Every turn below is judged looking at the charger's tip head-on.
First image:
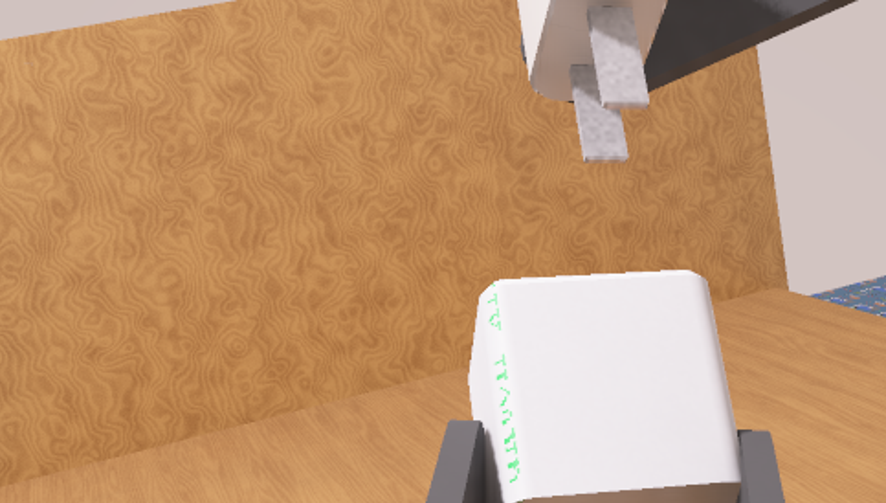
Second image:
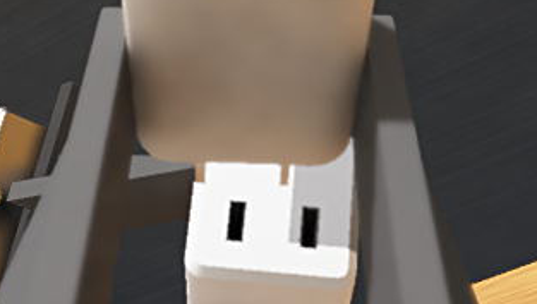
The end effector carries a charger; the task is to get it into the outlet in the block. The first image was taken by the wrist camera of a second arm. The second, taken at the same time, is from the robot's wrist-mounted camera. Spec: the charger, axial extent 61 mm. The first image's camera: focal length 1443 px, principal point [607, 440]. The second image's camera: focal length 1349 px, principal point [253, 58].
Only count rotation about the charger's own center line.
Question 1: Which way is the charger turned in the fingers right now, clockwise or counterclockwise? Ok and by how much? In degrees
0°

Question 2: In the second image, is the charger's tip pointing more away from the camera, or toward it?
Away
